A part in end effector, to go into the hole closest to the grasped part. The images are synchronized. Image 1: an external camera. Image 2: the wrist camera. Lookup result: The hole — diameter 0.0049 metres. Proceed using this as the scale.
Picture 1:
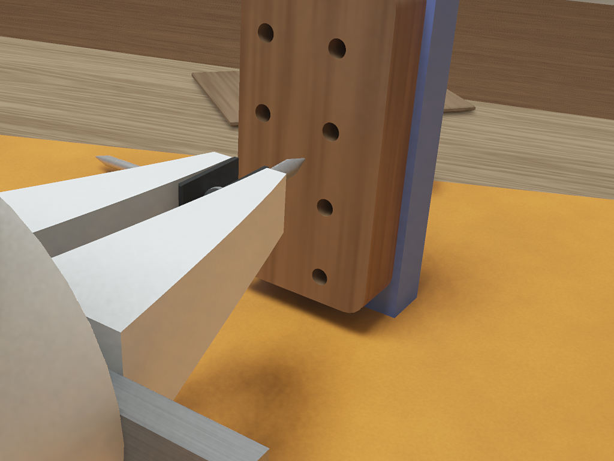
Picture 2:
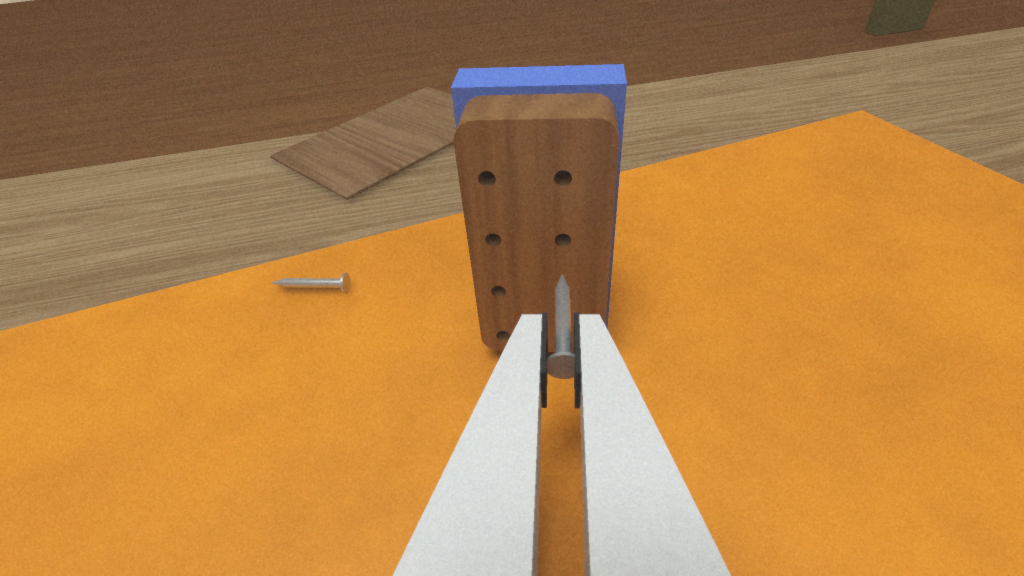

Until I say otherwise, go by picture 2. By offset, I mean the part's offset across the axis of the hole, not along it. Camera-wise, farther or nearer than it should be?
Farther
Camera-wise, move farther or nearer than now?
Nearer
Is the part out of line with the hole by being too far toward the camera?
No
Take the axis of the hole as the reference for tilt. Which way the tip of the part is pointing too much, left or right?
It points too much to the left.
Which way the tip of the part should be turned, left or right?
It should be turned to the right.
